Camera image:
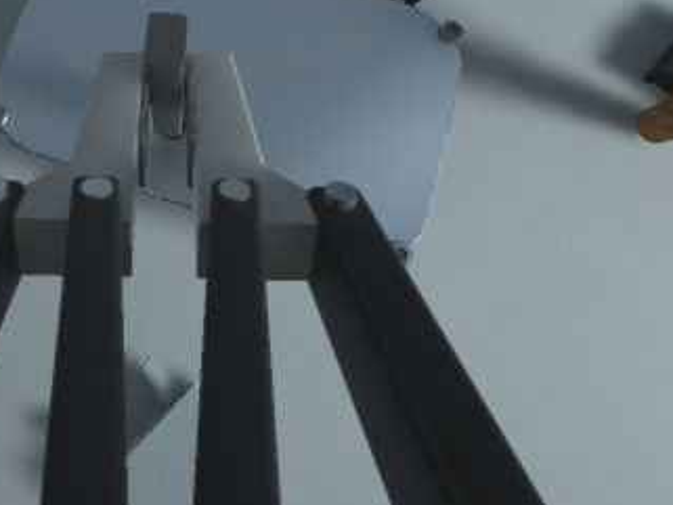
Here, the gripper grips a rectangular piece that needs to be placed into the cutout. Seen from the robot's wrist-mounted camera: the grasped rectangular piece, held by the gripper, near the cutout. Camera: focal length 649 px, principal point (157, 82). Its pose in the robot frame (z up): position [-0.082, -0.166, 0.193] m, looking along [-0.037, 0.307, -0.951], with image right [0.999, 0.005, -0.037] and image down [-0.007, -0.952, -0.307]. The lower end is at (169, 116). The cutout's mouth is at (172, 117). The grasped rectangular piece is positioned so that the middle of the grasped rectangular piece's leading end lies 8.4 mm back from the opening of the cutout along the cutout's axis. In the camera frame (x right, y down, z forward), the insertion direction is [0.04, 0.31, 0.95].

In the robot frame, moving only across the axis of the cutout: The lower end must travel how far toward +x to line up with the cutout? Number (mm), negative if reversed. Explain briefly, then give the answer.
Move to the right ≈ 0.8 mm, along [1.00, 0.00, 0.00]
Move toward the bottom of the picture ≈ -1.9 mm, along [0.00, -1.00, 0.00]
x: 0.8 × 1.0 + -1.9 × 0.0 = 0.8 mm
Final answer: 0.8
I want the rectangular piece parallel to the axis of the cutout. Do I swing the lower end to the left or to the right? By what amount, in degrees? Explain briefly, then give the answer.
Lower end at (169, 116)
50 mm back along its center line: (166, 46)
If it were straight, that would be at (163, 46)
The difference has a component of 2.2 px to the right
At about 5.47 px/mm, that's 2.2 / 5.47 = 0.4 mm
Its top leans asin(0.4 / 50) = 0° that way
Final answer: 0 degrees
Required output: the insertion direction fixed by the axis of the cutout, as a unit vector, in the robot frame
[0.00, 0.00, -1.00]
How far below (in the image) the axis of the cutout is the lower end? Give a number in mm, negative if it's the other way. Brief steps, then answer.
Lower end at (169, 116), cutout at (172, 117)
Gap along the axis ≈ 8.4 mm
Pushed straight in, it lands at (170, 124)
Its miss has a component of 6.9 px toward the bottom of the picture
Scale that way ≈ 3.61 px/mm
Offset = 6.9 / 3.61 = 1.9 mm
Final answer: 1.9
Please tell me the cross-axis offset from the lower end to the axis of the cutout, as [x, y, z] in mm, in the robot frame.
[0.8, 1.9, 0.0]
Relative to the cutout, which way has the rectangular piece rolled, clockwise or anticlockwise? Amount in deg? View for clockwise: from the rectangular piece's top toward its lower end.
anticlockwise, 14 degrees
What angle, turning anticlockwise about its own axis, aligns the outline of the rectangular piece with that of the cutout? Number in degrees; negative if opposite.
-14
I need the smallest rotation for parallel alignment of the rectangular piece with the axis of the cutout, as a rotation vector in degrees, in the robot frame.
[0, 0, 0]
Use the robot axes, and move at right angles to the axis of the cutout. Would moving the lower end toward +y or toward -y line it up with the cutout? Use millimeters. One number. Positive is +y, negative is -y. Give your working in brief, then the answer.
Move to the right ≈ 0.8 mm, along [1.00, 0.00, 0.00]
Move toward the bottom of the picture ≈ -1.9 mm, along [0.00, -1.00, 0.00]
y: 0.8 × 0.0 + -1.9 × -1.0 = 1.9 mm
Final answer: 1.9
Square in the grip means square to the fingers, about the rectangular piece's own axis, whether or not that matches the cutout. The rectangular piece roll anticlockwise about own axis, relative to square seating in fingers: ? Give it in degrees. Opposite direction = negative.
-4
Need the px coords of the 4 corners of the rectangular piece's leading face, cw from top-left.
(157, 96), (184, 99), (181, 136), (153, 134)
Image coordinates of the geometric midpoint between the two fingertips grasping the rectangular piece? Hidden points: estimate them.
(167, 75)
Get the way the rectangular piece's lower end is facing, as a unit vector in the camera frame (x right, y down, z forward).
[0.03, 0.30, 0.95]
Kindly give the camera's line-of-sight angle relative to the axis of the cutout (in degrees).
15 degrees
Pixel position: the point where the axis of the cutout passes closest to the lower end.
(172, 109)
